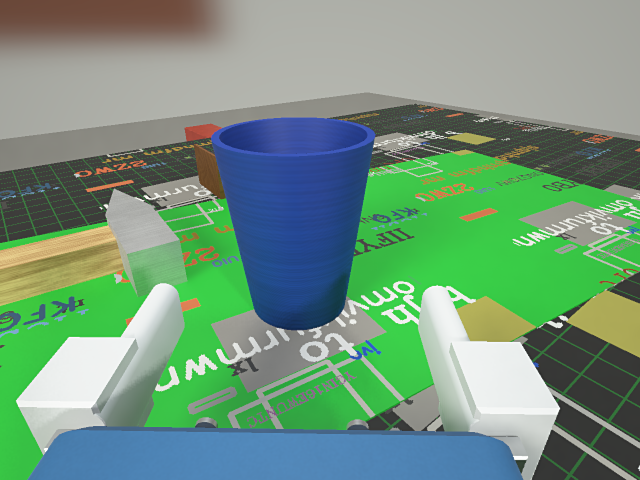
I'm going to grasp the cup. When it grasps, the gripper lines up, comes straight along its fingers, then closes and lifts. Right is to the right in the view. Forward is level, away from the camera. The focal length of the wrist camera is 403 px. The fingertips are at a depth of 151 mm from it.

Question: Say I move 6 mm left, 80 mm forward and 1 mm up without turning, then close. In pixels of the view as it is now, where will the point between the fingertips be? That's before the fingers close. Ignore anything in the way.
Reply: [296, 218]

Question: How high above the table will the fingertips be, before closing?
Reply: 46 mm

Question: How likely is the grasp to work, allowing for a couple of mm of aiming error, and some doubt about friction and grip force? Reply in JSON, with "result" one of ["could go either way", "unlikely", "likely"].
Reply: {"result": "likely"}

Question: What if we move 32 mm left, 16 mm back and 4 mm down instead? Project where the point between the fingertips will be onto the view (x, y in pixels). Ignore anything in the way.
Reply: [206, 349]

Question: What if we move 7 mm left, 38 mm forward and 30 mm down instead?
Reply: [291, 310]

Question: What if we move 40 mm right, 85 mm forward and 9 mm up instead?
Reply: [379, 201]

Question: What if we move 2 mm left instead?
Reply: [295, 310]
